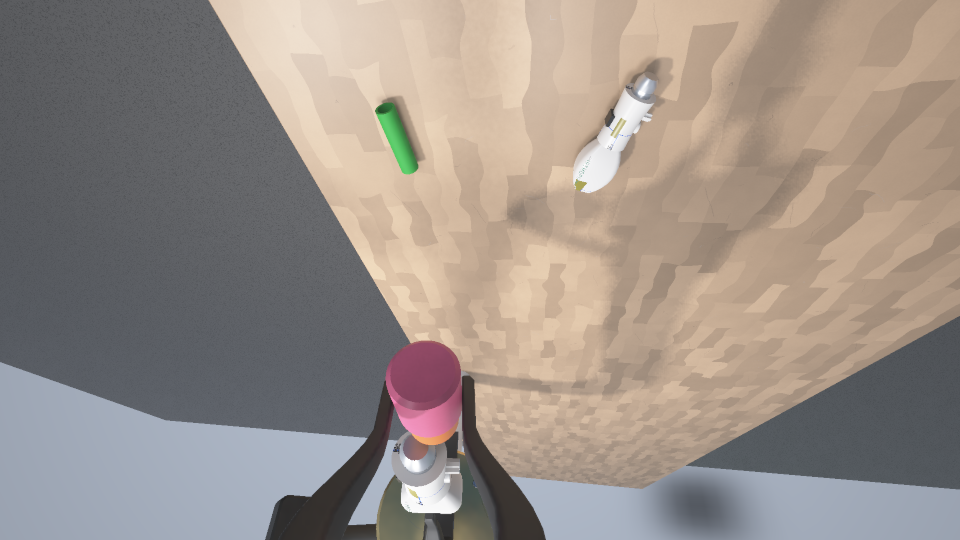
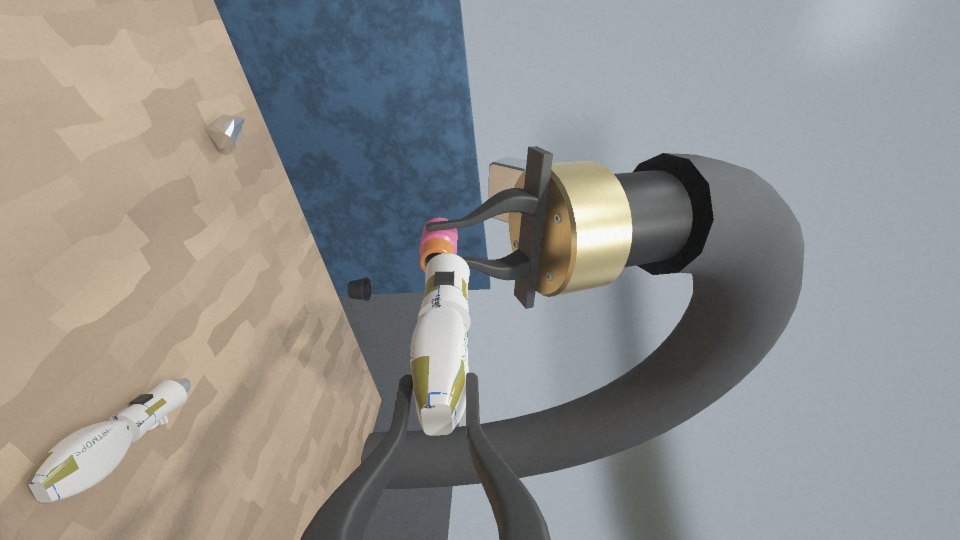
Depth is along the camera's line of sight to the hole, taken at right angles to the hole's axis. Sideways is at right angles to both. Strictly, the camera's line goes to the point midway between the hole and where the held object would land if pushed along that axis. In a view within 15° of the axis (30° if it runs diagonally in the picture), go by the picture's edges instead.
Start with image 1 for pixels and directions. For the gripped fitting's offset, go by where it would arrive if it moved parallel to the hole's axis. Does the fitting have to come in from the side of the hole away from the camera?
No
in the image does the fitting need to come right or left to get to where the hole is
right
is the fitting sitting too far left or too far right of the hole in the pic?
too far left
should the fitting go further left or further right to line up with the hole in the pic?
further right
